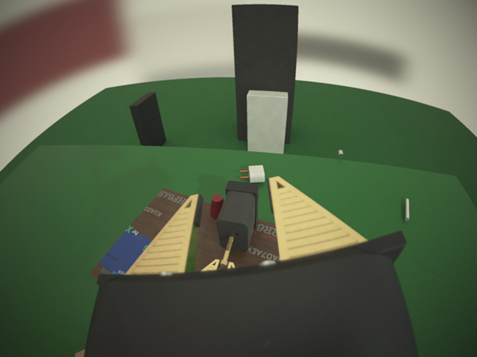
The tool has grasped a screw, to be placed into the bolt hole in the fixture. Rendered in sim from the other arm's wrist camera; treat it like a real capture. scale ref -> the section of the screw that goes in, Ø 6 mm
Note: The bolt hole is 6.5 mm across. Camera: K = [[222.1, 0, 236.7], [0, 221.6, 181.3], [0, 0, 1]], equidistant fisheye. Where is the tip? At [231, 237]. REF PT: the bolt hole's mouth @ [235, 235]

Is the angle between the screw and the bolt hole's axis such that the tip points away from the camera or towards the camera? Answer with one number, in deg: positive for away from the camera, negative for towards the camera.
2.2
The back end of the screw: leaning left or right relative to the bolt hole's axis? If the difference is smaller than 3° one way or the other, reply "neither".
neither
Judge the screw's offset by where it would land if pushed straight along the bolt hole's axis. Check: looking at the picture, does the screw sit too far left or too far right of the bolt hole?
Too far left
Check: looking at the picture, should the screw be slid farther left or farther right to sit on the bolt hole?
Farther right
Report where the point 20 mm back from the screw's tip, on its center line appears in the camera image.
[227, 250]
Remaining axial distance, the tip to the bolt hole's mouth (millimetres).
5.7 mm
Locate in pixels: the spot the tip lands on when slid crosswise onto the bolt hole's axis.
[234, 238]
